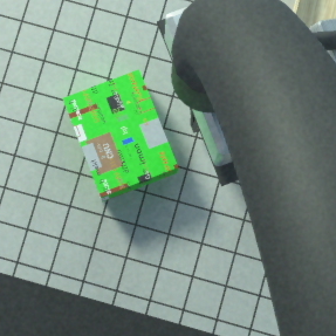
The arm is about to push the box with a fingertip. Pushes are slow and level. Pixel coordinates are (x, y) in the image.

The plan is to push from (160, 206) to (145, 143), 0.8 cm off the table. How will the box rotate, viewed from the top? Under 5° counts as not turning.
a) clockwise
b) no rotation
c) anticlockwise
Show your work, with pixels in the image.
In the image, it goes mostly up.
The center of mass is at (120, 136).
The push's line passes right of the center of mass.
Pushing up, right of the center of mass, turns it counterclockwise.
Answer: c
